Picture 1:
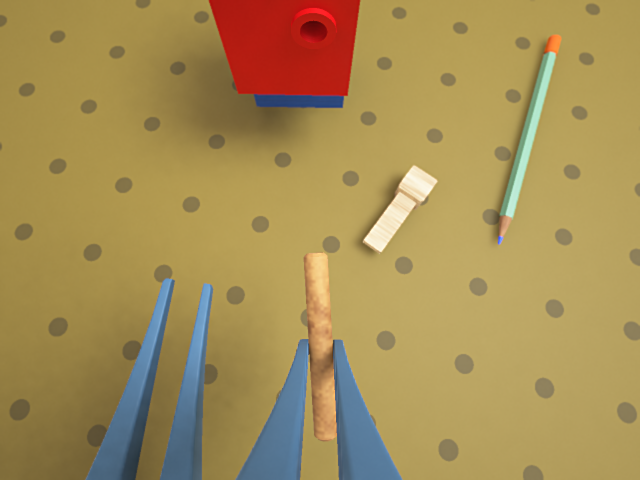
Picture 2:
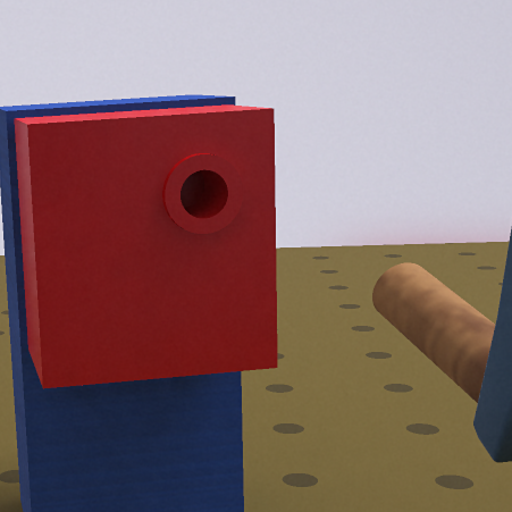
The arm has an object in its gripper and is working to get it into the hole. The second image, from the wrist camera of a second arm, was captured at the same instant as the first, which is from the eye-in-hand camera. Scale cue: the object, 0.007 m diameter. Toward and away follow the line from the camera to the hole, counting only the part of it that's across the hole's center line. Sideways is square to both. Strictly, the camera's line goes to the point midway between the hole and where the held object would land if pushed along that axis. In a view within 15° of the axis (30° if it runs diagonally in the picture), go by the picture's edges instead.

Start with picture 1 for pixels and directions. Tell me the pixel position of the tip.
[315, 253]
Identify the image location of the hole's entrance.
[313, 32]
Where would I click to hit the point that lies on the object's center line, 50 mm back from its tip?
[325, 424]
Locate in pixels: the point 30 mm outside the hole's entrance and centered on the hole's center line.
[311, 110]
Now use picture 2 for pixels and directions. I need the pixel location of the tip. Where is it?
[396, 286]
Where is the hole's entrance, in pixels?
[204, 194]
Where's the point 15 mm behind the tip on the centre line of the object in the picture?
[471, 350]
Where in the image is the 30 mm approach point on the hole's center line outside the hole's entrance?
[254, 215]
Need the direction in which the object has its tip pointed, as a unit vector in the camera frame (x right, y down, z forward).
[-0.19, -0.41, 0.89]
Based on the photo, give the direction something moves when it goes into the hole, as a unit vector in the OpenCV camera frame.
[-0.10, -0.18, 0.98]
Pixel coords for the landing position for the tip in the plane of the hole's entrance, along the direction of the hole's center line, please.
[213, 206]
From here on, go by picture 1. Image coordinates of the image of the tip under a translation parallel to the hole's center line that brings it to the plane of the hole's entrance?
[318, 38]
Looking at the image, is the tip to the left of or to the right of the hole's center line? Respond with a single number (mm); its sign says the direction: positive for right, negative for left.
1.8
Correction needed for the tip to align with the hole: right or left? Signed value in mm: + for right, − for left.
-1.8
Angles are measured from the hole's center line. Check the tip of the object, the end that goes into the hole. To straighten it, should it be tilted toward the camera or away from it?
Away from it
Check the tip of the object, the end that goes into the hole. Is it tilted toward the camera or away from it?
Toward the camera
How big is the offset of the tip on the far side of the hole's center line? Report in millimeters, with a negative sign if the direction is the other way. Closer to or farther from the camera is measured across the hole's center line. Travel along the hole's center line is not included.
2.5
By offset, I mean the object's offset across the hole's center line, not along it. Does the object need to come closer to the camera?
Yes.
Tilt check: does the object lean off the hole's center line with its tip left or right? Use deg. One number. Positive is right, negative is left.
-4
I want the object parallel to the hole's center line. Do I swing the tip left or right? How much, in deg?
Right, 4 degrees
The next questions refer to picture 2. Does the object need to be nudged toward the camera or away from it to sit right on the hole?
Toward it
